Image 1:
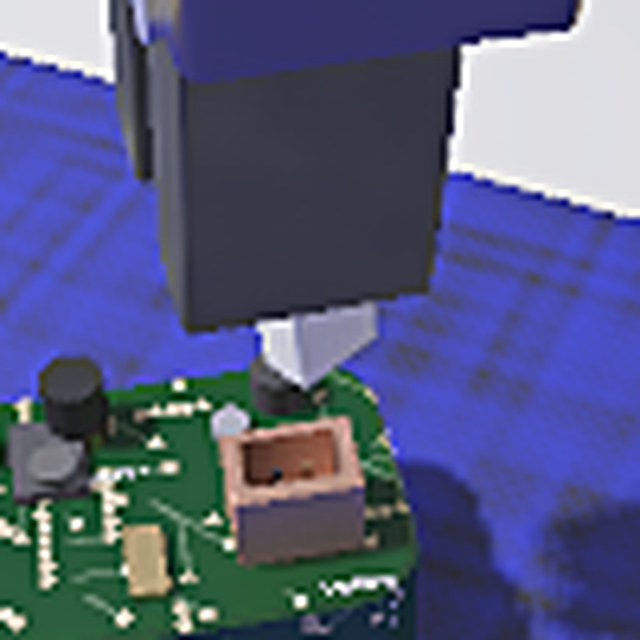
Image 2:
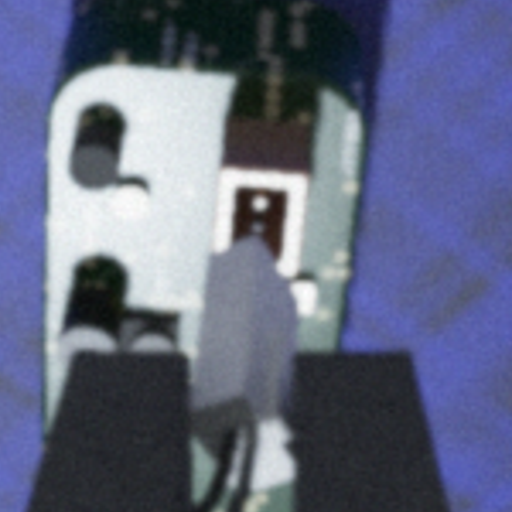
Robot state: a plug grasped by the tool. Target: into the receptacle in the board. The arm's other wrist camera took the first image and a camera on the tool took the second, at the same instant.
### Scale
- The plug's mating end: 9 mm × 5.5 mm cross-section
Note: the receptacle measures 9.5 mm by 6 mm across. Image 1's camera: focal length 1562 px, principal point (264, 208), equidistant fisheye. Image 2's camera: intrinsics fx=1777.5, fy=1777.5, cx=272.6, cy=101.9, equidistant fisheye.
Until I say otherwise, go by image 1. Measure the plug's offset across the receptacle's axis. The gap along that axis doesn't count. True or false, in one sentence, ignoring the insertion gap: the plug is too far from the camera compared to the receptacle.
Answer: True, it is too far from the camera.
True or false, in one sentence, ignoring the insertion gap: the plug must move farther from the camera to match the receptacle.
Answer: False, it must not move farther from the camera.
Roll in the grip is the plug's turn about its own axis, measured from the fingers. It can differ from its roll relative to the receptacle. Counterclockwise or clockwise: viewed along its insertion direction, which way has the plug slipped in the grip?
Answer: It has slipped counterclockwise in the grip.
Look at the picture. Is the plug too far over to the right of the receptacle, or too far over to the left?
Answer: right
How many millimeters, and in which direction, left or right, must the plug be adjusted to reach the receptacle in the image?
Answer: 3 mm, left
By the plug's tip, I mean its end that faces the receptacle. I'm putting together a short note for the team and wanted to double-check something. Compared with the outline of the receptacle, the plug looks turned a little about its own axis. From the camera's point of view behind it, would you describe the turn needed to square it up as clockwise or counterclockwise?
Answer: Clockwise
